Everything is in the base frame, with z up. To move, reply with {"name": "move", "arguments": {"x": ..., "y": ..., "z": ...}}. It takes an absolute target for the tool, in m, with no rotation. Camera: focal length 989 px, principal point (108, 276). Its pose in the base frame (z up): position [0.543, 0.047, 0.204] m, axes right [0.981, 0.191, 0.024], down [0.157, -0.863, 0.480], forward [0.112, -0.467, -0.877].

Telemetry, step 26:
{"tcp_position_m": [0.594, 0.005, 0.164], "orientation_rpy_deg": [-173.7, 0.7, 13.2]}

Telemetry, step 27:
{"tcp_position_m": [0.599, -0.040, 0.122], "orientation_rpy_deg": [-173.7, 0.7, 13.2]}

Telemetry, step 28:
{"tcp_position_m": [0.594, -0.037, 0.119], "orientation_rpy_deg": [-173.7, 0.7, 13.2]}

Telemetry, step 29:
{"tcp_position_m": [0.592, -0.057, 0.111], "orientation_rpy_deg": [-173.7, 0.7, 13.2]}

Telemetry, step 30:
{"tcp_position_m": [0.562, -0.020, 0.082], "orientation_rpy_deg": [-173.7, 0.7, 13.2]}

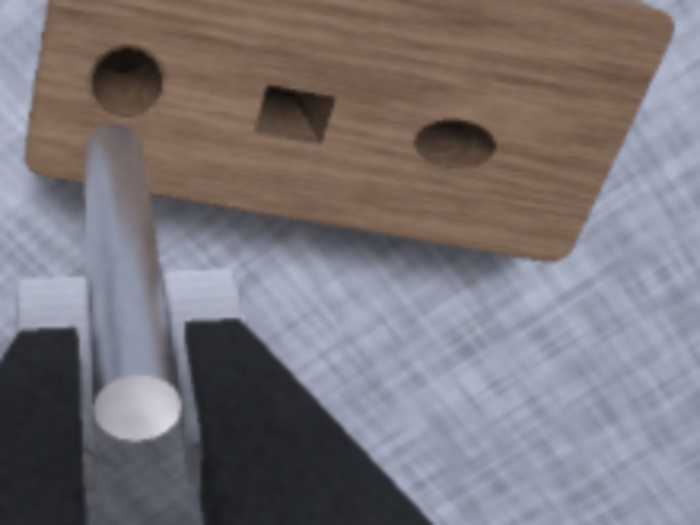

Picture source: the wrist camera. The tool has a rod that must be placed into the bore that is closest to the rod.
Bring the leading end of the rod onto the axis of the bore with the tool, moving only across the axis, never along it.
{"name": "move", "arguments": {"x": 0.563, "y": -0.011, "z": 0.082}}

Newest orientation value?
[-173.7, 0.7, 13.2]

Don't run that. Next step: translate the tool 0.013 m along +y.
{"name": "move", "arguments": {"x": 0.562, "y": -0.007, "z": 0.082}}
